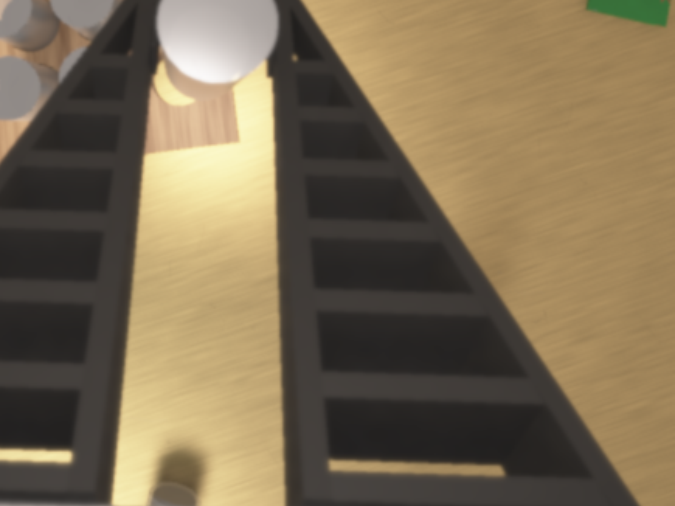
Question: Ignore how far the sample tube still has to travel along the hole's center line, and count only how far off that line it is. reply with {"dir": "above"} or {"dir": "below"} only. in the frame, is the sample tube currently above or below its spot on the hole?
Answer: {"dir": "below"}
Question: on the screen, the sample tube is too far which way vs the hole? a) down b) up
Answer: a
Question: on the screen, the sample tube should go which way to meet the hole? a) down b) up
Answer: b
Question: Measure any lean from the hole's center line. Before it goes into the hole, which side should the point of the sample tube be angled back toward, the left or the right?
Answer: It should be angled back toward the right.
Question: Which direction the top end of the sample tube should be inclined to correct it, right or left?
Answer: It should be inclined to the left.
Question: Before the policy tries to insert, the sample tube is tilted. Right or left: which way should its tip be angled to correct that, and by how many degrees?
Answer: Right, 2 degrees
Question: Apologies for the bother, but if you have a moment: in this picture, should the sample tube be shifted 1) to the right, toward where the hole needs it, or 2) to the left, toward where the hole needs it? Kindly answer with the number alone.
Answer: 2
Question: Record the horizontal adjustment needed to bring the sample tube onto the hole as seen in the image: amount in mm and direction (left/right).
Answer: 9 mm left
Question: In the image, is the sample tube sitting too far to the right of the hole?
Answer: Yes
